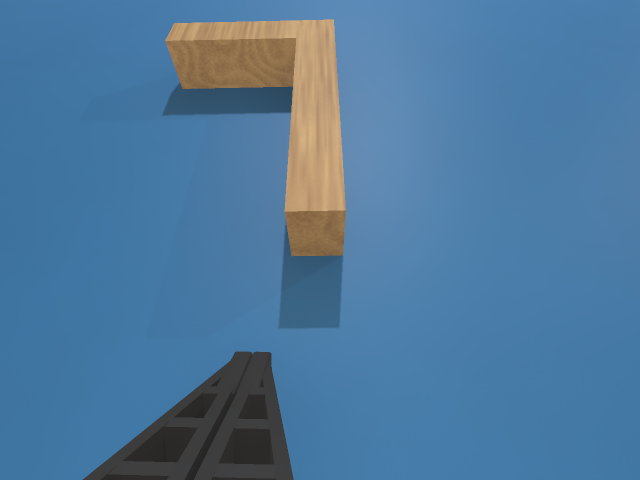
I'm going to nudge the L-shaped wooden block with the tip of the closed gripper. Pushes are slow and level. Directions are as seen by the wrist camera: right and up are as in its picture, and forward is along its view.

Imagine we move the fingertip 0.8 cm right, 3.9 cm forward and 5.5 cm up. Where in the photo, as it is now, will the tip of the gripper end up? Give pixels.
[288, 210]

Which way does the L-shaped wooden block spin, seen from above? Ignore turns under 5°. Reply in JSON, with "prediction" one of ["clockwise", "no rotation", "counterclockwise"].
{"prediction": "no rotation"}

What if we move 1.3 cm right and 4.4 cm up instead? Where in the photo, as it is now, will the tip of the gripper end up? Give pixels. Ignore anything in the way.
[291, 232]

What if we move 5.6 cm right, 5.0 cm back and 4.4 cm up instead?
[488, 228]

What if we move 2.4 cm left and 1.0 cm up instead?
[182, 333]
